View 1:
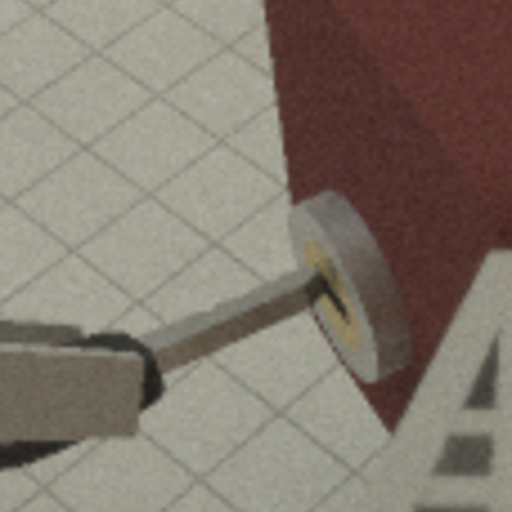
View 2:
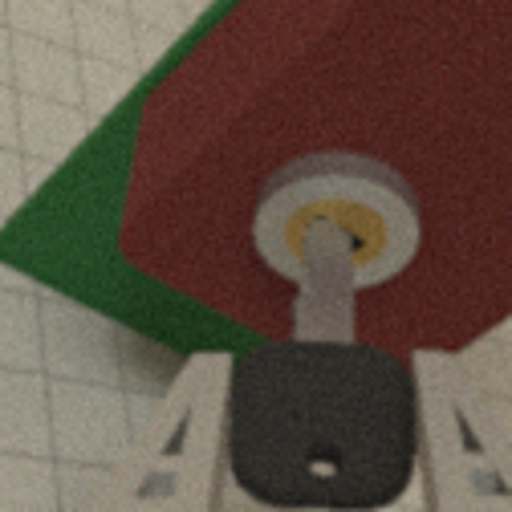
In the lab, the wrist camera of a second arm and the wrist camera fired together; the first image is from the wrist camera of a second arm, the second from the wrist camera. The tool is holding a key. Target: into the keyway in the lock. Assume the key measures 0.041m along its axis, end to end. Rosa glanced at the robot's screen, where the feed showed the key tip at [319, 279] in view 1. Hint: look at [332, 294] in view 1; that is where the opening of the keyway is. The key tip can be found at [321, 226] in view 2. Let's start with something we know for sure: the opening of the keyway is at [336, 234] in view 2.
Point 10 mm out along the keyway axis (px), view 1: [247, 332]
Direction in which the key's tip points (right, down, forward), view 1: [0.84, -0.36, 0.39]
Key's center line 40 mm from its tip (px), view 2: [323, 495]
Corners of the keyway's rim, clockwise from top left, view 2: [304, 227], [320, 213], [367, 241], [351, 254]
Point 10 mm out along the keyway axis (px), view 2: [334, 293]
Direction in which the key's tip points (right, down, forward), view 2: [0.00, -0.72, 0.70]
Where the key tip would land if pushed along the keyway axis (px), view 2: [321, 225]
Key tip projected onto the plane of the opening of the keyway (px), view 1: [321, 278]
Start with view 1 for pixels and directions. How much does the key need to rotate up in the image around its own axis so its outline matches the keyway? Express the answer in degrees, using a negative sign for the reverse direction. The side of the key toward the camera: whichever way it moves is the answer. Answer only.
-34
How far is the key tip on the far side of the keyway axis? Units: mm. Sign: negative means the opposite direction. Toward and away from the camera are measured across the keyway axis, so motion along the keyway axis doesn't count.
1.4
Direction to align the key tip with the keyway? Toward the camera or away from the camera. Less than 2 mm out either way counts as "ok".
ok
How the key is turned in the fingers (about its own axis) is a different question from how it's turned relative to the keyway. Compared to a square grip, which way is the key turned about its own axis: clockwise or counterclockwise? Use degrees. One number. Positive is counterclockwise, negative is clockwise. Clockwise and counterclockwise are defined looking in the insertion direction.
-5
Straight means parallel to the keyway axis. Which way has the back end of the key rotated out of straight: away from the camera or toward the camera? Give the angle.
Toward the camera, 2°
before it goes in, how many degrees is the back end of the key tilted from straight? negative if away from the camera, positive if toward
+2°
